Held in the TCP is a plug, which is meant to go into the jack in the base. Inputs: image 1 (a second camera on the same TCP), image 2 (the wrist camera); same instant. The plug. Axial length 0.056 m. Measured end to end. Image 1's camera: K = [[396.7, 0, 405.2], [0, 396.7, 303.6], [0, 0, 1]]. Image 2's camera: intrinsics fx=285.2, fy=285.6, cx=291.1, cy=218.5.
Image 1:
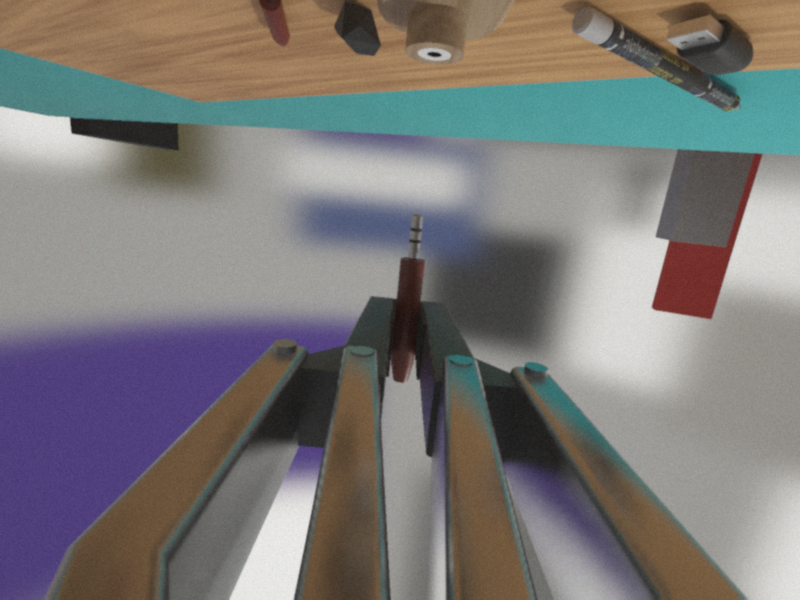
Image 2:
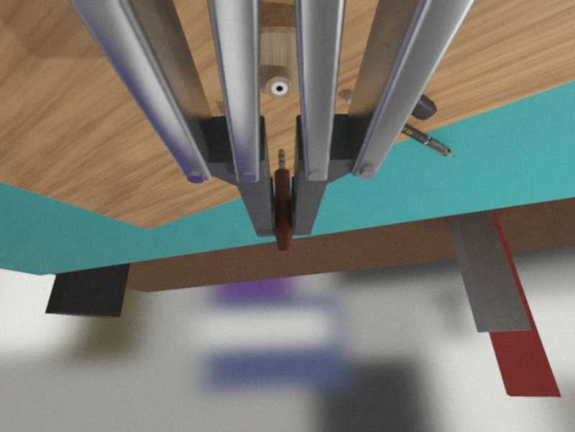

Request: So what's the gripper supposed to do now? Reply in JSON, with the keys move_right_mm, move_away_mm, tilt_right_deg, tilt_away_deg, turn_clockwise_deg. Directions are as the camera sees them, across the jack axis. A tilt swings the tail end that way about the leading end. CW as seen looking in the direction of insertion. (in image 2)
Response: {"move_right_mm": 0.0, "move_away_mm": 0.0, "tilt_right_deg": 0, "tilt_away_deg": 0, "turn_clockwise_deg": 0}
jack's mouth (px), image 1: [434, 54]
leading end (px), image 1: [417, 214]
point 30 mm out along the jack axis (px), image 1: [422, 167]
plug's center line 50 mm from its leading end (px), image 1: [401, 364]
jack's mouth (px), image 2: [279, 88]
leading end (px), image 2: [281, 150]
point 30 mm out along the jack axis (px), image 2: [280, 129]
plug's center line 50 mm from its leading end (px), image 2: [284, 240]
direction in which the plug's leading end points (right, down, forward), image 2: [-0.04, -0.92, 0.40]
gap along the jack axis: 44 mm
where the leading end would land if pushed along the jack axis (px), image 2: [279, 88]
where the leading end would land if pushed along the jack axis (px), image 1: [434, 54]

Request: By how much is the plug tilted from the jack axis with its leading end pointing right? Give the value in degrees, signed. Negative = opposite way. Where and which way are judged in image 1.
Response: 0
